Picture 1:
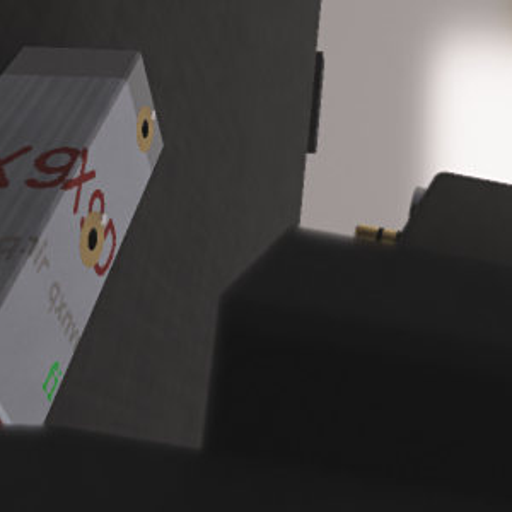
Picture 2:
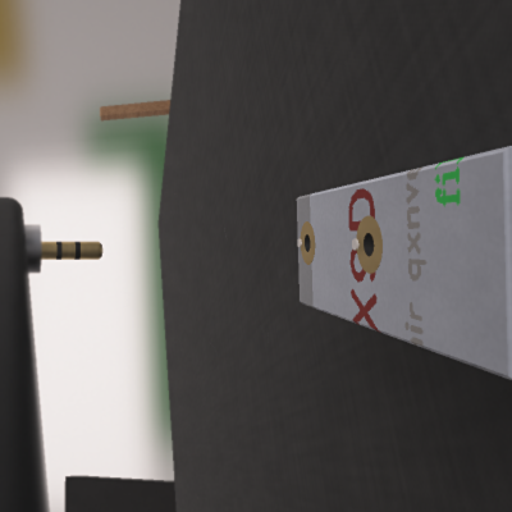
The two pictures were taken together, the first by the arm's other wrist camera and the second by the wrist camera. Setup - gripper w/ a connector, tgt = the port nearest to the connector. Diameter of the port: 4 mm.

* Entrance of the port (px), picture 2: (368, 244)
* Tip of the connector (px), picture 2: (101, 250)
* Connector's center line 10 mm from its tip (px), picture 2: (49, 250)
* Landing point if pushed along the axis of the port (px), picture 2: (364, 240)
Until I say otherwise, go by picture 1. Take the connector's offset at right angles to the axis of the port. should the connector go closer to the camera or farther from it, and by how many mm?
closer to the camera, 2 mm
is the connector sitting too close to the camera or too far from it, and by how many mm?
too far from the camera, 2 mm
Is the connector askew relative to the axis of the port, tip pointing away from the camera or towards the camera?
Away
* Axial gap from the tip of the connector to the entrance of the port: 44 mm
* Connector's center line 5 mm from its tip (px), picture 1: (381, 237)
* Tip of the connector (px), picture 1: (355, 232)
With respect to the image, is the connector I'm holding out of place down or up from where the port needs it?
up
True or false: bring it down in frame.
True
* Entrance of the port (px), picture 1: (92, 239)
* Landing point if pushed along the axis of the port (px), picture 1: (96, 234)
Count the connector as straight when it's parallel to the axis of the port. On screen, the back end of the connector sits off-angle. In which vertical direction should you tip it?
Up
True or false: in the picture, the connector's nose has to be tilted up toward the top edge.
False
